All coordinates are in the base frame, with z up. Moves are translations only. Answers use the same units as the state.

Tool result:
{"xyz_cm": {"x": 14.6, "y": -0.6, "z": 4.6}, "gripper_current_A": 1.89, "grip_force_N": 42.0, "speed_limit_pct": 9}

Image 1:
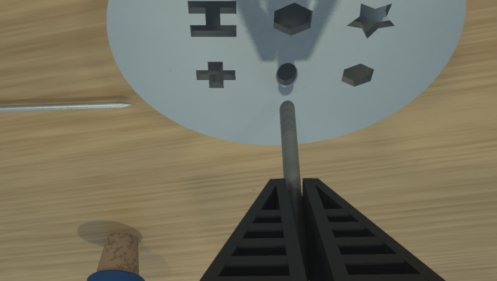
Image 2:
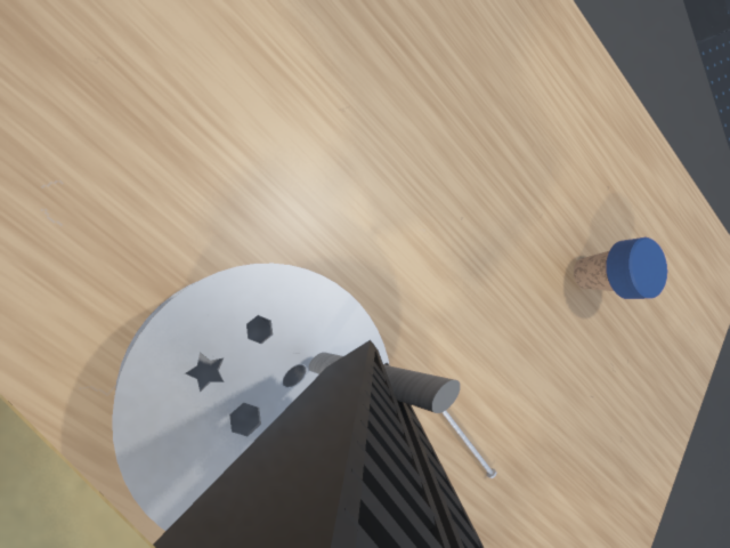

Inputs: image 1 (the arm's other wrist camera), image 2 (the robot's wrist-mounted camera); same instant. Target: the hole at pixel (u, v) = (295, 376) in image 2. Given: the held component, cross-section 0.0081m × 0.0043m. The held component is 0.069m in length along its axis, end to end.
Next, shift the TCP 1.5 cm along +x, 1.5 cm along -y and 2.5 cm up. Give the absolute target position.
{"x": 16.1, "y": -2.1, "z": 7.1}
